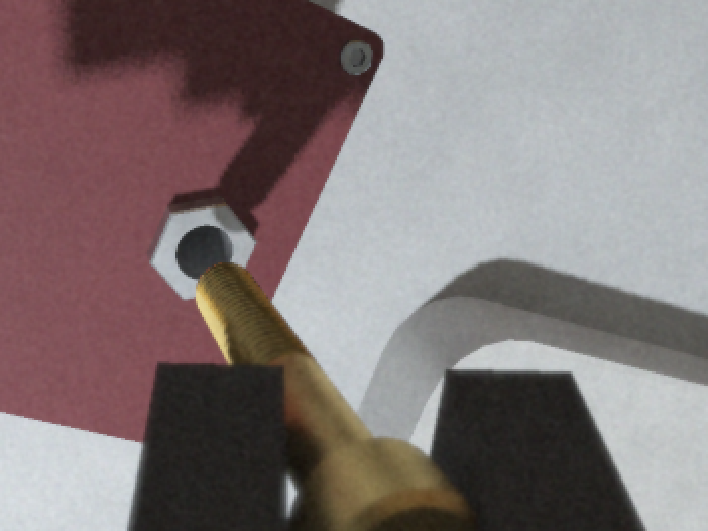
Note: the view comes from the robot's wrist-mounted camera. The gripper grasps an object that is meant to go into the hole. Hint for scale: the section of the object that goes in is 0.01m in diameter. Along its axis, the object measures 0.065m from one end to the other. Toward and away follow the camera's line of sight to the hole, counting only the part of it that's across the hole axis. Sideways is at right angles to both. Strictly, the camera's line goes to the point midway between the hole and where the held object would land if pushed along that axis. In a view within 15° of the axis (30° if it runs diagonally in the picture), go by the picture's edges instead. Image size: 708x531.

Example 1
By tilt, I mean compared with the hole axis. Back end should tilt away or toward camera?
away

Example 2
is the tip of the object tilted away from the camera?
yes

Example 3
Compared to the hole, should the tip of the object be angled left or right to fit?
Right.
